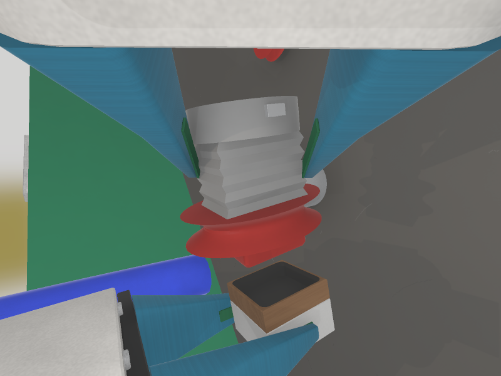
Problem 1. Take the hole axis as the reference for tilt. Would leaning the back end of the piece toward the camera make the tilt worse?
Yes

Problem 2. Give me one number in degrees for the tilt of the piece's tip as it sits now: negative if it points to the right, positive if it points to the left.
+3°

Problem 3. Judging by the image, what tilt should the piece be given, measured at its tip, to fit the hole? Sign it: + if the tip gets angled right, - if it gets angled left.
3°

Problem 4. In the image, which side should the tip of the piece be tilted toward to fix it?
Right

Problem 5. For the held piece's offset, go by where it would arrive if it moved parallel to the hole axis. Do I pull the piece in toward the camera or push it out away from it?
Push it out away from the camera, 7 mm.

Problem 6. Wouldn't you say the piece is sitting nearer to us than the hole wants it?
Yes

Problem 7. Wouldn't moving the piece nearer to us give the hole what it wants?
No

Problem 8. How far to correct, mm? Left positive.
-3 mm

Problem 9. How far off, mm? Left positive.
3 mm

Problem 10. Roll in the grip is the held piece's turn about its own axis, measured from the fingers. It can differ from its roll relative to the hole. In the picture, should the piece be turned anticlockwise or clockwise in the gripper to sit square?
clockwise
